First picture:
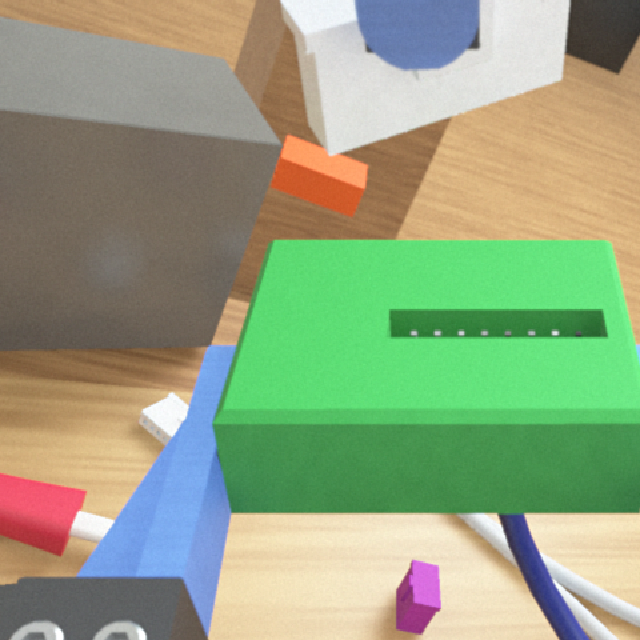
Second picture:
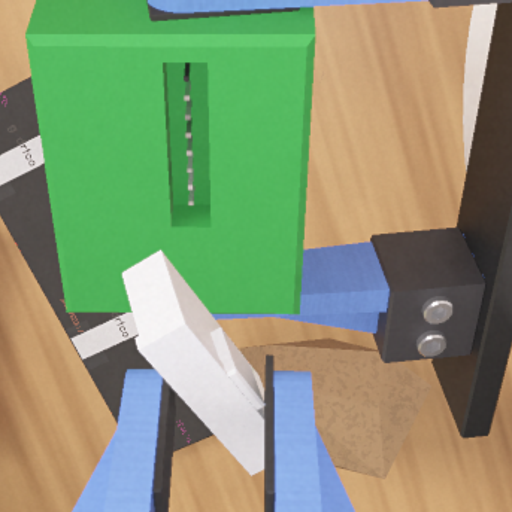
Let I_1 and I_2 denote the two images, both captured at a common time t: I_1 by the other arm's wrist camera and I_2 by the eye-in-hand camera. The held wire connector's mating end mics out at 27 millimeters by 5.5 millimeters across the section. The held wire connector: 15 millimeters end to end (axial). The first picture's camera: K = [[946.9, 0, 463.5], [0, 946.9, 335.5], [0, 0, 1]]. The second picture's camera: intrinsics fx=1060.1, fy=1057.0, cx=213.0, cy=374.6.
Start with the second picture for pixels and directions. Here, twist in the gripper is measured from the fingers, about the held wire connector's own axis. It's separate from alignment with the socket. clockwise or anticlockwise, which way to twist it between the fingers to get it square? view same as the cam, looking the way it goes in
clockwise
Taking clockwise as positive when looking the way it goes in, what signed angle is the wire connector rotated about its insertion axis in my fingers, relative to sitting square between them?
-27°
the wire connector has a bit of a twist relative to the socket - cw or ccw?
ccw
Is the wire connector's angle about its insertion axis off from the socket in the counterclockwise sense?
Yes.
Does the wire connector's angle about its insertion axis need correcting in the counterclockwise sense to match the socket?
No.
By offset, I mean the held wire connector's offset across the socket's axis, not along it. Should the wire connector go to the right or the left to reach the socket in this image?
The left
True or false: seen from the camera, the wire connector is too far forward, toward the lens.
False
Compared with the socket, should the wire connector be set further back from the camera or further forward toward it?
Further forward
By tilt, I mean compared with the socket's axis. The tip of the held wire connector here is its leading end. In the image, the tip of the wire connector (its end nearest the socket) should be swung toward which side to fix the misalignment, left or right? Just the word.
right
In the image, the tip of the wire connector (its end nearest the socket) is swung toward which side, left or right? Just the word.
left
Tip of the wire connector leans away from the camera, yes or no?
Yes
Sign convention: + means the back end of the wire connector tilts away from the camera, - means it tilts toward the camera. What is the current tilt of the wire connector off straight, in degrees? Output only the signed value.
-2
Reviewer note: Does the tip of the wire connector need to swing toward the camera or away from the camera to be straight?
The tip needs to swing 2° toward the camera.
